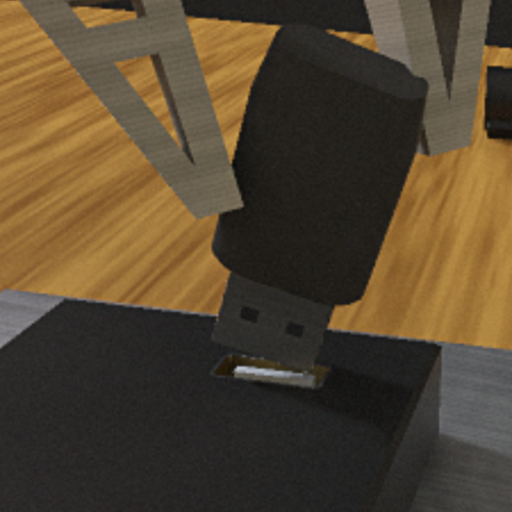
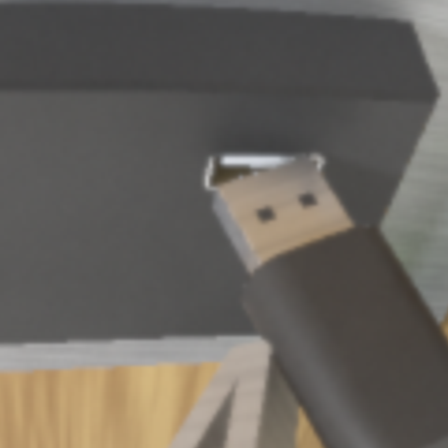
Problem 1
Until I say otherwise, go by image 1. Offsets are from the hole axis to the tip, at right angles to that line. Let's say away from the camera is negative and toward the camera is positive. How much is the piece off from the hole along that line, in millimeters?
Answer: -1 mm

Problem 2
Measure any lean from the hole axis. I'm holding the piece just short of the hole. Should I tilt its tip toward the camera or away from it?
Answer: Toward the camera.

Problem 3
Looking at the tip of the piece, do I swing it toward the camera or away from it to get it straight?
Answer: Toward

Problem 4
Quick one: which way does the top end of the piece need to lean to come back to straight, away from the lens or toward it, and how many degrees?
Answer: Away from the lens, 12°

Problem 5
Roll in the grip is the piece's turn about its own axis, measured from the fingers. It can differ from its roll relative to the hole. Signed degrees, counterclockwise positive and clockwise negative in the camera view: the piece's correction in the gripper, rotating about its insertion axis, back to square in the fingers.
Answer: 31°

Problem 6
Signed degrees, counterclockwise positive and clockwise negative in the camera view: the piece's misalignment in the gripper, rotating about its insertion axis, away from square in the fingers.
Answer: -31°

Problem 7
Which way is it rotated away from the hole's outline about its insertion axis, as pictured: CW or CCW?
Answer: CCW

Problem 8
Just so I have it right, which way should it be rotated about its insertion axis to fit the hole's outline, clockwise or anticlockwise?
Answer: Clockwise

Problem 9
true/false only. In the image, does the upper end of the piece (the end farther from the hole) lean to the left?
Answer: false
